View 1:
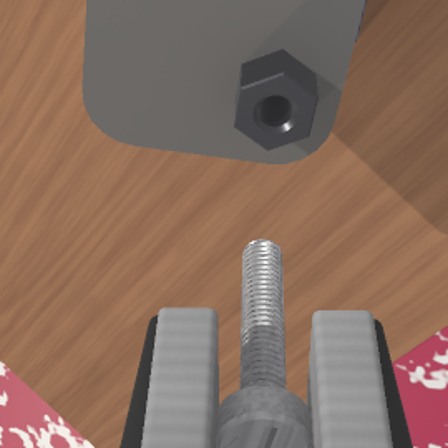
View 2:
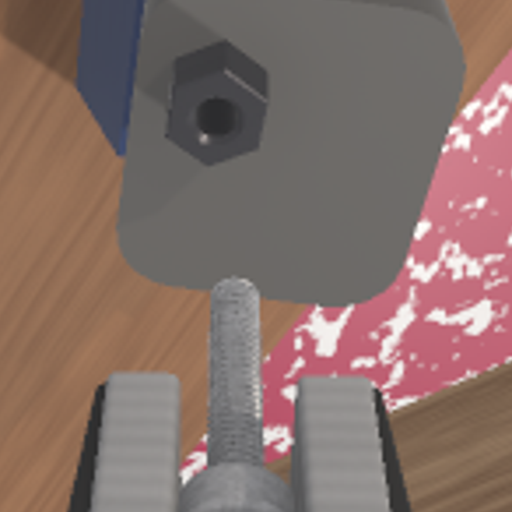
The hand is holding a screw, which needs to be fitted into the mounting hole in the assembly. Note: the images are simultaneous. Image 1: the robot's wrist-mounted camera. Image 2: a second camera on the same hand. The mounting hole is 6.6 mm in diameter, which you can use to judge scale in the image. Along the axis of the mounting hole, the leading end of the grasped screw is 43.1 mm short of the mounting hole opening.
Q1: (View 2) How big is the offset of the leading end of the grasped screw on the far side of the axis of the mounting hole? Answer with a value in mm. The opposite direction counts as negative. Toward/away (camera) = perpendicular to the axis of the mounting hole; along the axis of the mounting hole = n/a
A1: 0
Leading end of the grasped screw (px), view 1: [262, 253]
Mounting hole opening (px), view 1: [275, 113]
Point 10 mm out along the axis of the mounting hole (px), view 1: [276, 140]
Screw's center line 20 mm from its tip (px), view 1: [262, 345]
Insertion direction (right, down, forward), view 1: [0.07, -0.62, 0.78]
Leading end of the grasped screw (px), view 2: [234, 296]
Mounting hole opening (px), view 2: [216, 120]
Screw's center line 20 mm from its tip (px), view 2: [235, 411]
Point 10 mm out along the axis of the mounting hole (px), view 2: [215, 155]
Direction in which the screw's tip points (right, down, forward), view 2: [0.07, -0.64, 0.77]
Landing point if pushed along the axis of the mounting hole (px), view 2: [233, 119]
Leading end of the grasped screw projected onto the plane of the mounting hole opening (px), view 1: [261, 114]
